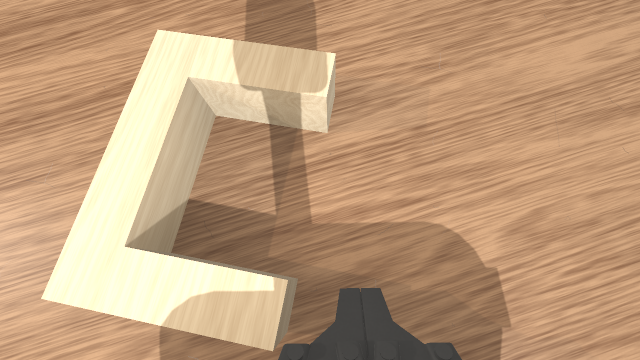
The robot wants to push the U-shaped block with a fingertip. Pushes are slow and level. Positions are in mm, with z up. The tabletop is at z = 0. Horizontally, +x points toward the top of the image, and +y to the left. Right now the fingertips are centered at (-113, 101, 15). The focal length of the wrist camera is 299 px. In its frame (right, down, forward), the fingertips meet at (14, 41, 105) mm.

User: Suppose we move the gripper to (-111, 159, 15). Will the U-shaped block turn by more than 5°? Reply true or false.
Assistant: true
